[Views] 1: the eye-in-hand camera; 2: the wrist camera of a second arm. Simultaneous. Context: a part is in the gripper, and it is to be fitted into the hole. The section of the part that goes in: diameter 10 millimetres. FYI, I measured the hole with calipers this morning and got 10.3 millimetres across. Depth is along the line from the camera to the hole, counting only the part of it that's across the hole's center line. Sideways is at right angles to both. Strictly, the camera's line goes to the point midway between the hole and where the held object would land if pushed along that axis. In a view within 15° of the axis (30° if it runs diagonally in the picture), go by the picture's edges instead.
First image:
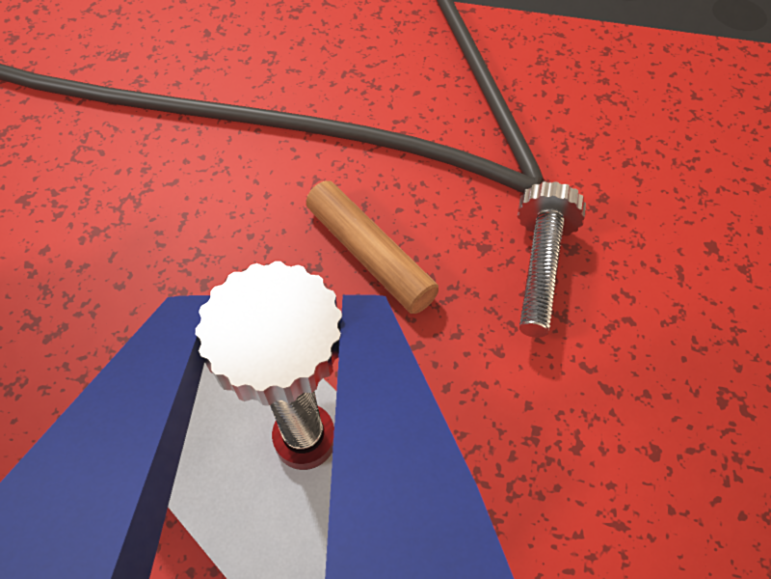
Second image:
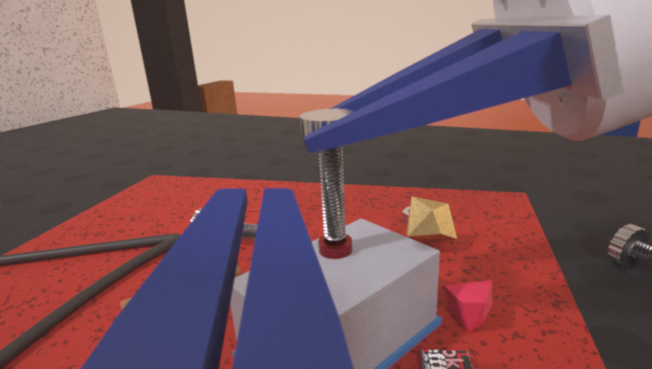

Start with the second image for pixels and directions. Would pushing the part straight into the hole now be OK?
Yes. It's lined up and straight, so push it straight in.
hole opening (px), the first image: [303, 432]
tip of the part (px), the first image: [301, 429]
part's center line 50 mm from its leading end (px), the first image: [273, 334]
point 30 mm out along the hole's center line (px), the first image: [288, 385]
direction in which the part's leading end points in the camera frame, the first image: [-0.02, 0.52, 0.86]
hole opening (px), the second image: [335, 240]
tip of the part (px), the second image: [334, 235]
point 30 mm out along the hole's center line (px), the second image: [332, 177]
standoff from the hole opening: 2.4 mm
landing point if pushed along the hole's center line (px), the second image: [335, 240]
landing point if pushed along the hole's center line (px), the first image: [302, 432]
